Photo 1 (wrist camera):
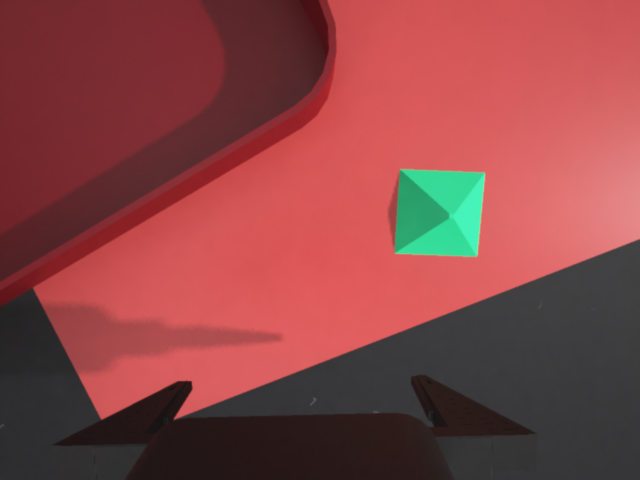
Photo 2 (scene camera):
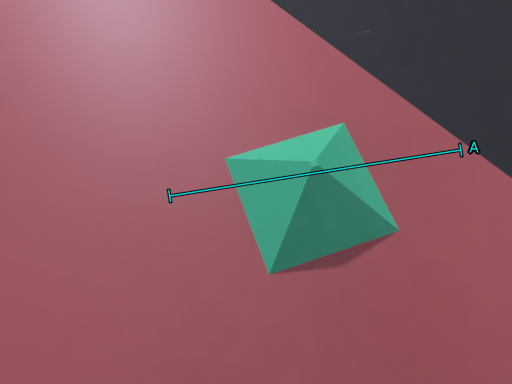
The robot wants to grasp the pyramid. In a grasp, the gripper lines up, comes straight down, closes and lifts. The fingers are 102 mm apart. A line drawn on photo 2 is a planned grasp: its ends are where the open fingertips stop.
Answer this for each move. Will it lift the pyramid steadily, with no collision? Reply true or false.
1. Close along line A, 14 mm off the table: false
